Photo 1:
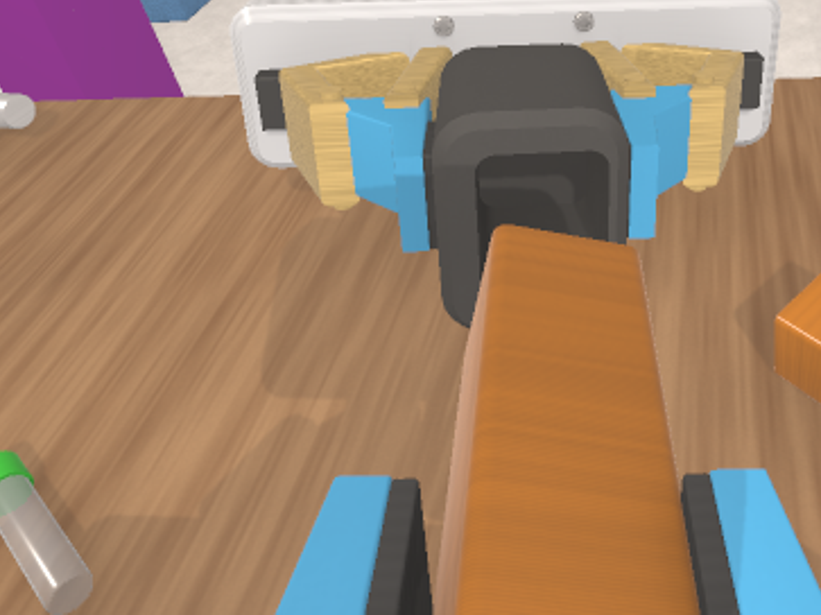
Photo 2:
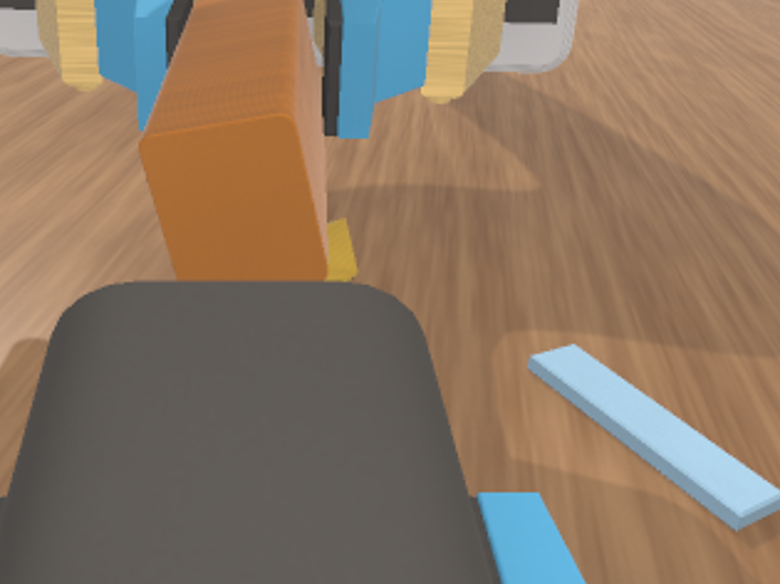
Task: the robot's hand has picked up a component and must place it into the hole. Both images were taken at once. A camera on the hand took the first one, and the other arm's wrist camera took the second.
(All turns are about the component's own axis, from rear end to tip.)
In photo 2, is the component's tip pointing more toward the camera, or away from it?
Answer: Toward

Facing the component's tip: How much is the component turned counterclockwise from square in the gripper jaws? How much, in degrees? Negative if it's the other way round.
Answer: +13
